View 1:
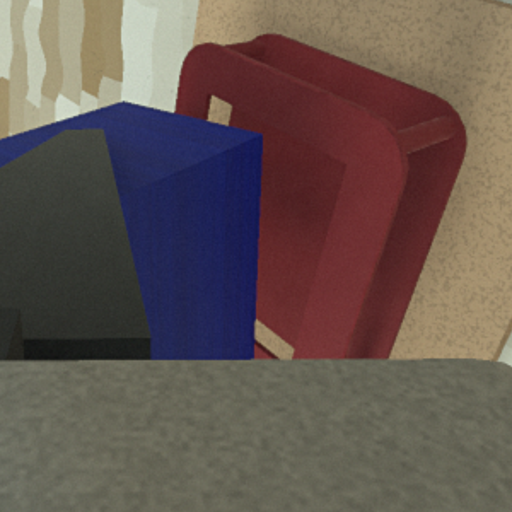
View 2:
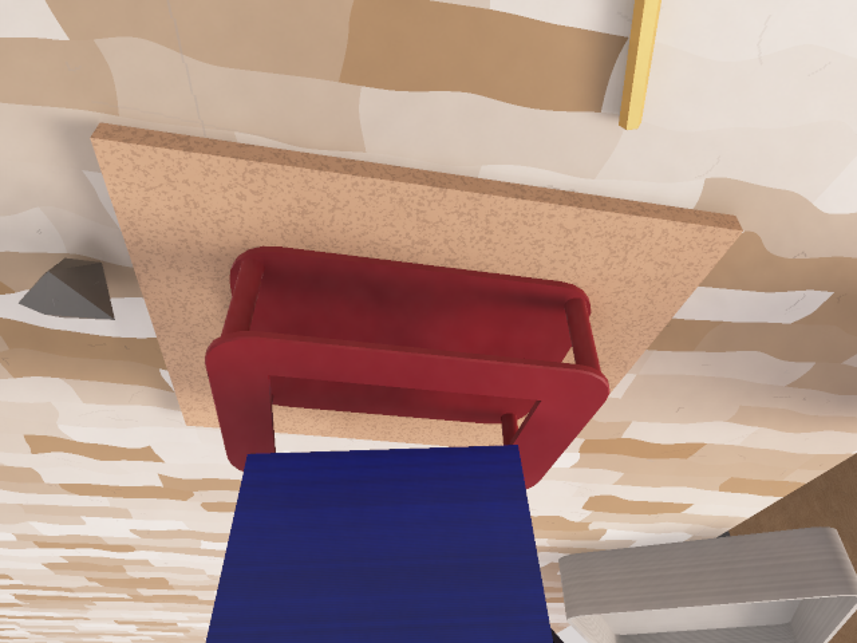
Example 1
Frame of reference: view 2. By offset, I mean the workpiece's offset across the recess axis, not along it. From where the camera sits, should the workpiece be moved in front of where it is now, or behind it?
in front

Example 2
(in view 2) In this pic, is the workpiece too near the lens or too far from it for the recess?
Too far

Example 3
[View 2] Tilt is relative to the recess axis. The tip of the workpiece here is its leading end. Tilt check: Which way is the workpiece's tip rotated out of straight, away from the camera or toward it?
The tip is rotated 7.6° away from the camera.

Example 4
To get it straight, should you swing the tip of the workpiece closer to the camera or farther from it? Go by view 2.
closer

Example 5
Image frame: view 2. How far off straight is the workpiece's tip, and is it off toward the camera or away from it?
7.6°, away from the camera

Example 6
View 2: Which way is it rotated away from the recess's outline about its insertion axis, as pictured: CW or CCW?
CCW

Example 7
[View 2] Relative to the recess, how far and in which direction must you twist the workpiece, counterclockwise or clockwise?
Twist it 10.0° clockwise.

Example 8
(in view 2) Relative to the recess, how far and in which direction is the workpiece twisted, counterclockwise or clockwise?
It's twisted 10.0° counterclockwise.

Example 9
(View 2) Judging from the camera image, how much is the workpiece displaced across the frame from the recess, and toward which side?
1.2 mm toward the left

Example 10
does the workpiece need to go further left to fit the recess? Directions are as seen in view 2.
no

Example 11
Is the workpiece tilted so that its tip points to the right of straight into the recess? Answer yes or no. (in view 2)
no

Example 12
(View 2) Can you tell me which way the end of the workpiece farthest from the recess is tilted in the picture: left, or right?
Right
